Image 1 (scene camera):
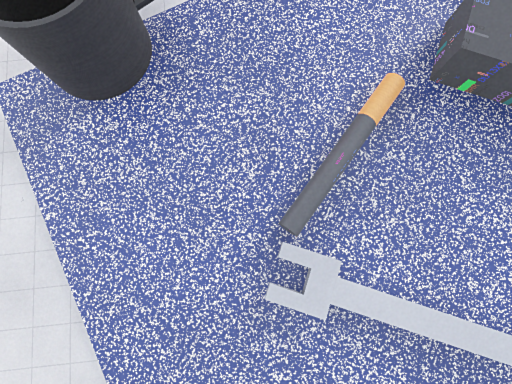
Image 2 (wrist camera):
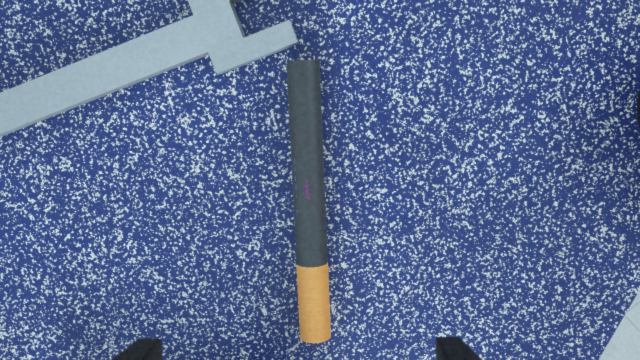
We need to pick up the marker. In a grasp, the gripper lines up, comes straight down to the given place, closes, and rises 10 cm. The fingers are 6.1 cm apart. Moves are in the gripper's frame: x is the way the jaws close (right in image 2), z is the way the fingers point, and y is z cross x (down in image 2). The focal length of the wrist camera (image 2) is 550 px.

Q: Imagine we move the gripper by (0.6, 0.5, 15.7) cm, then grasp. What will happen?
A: It's held firmly, and lifts cleanly.
